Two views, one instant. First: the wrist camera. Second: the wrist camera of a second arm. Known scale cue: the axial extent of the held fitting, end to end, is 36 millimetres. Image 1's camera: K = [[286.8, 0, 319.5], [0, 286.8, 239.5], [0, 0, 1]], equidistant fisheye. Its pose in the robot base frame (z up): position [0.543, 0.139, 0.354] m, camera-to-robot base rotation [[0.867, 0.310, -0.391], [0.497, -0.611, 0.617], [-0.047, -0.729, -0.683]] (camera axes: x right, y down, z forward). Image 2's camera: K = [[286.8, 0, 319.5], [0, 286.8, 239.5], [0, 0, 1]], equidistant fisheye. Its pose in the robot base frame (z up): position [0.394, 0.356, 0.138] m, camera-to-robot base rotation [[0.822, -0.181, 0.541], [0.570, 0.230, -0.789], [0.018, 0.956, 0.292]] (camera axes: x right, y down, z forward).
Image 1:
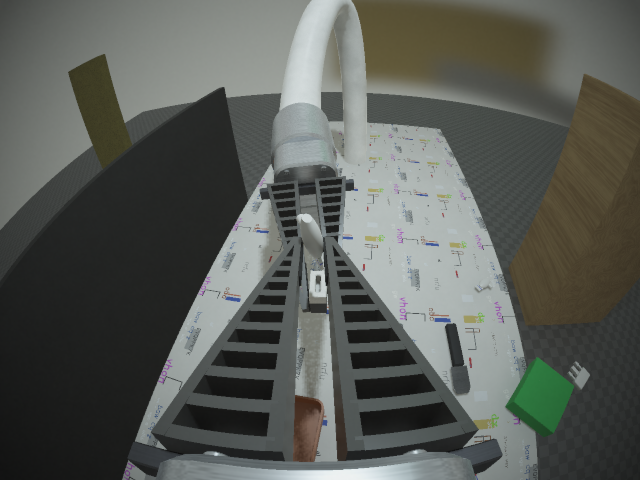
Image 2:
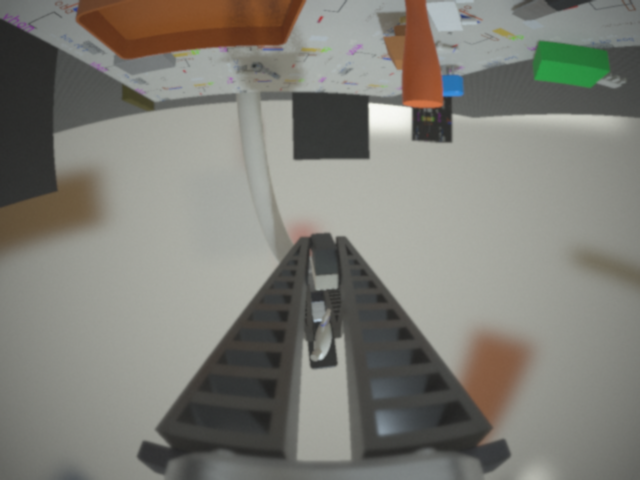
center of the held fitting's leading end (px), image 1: (318, 263)
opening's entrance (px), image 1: (318, 283)
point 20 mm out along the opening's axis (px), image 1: (316, 266)
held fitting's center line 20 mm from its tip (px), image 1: (312, 240)
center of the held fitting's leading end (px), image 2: (326, 313)
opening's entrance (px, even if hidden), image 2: (323, 279)
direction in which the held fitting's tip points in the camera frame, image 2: [0.10, -0.94, -0.32]
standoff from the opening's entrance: 26.0 mm
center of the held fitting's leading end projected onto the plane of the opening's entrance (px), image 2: (326, 276)
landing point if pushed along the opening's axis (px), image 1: (320, 286)
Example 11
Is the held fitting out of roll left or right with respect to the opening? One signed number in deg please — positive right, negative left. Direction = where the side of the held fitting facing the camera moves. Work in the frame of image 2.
-27
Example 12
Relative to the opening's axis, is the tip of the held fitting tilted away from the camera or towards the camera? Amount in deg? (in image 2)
4 deg away
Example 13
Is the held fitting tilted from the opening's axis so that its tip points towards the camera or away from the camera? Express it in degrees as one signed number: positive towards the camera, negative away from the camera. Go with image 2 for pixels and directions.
-4
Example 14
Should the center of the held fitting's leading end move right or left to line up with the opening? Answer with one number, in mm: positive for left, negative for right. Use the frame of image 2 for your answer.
1.2
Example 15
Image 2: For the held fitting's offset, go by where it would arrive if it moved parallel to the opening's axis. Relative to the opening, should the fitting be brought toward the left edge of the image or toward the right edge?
It should be brought toward the left edge.
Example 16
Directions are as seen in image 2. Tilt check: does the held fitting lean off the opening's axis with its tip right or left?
right
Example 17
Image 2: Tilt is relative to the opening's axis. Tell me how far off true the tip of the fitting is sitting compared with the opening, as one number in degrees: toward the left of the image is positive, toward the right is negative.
-7°
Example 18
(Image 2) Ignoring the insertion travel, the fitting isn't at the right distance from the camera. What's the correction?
Bring it closer to the camera.
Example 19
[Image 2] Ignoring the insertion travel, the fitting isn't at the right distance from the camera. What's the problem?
It's too far from the camera.
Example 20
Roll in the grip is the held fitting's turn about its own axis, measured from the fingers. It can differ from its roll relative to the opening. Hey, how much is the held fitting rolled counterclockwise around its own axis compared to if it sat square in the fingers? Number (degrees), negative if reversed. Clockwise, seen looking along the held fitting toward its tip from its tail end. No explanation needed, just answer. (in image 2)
24
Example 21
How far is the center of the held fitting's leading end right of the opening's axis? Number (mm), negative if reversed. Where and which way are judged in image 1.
1.3
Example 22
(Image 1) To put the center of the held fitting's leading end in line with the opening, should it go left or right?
left
